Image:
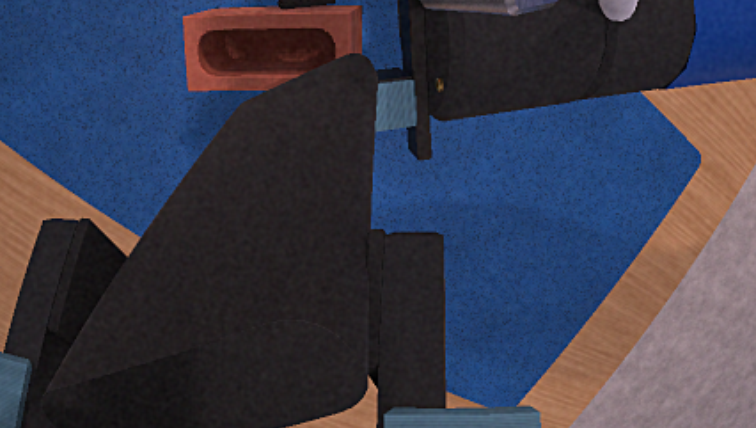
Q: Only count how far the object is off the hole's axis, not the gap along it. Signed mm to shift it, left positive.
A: 16.1 mm

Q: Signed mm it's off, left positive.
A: -16.1 mm

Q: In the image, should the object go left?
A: Yes

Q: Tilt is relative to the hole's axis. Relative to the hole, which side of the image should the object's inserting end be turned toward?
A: Right

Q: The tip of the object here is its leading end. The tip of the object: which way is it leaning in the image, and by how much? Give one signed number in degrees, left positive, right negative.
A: 4°

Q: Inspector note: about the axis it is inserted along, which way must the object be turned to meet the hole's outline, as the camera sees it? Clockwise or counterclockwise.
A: clockwise

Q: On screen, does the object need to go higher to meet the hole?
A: Yes

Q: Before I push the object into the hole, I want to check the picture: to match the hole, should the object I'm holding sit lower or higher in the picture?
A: higher

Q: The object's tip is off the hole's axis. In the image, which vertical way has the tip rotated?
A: Up

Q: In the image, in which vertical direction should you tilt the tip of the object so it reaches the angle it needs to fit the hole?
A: Down

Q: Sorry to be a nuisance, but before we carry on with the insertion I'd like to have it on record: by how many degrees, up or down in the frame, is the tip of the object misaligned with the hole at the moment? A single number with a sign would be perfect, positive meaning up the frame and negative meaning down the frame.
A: +3°

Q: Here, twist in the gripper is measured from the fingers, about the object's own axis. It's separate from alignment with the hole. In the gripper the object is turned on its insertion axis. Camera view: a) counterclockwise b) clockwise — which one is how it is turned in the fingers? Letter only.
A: a

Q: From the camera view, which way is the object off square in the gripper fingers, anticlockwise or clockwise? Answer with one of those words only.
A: anticlockwise

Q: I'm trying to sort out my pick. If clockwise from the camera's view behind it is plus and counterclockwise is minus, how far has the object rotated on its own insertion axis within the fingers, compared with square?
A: -21°
